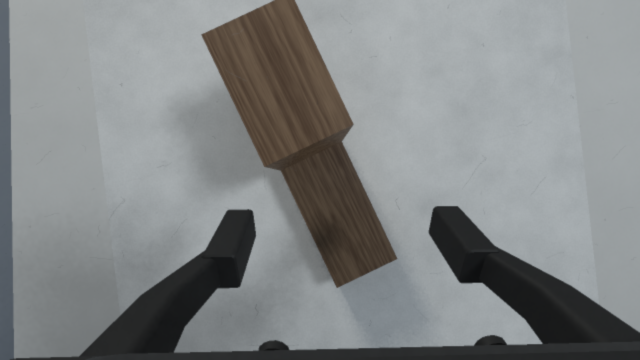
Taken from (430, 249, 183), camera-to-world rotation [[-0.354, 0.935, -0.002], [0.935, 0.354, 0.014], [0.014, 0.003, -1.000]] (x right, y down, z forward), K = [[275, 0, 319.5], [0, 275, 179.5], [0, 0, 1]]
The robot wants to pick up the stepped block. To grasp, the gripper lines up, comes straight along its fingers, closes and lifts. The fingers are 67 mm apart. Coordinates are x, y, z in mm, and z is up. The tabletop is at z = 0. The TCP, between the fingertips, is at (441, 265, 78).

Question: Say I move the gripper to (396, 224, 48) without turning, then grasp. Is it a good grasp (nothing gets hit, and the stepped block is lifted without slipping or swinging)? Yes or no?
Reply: Yes

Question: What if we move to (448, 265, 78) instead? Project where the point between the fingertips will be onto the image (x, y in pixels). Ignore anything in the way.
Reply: (336, 237)

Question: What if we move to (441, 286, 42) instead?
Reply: (375, 225)

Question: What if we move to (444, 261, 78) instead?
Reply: (331, 224)

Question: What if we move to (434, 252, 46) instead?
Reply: (317, 189)

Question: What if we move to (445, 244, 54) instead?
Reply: (293, 206)

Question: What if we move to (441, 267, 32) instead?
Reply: (339, 210)

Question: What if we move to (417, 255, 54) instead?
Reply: (337, 157)

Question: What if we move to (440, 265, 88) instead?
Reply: (347, 221)
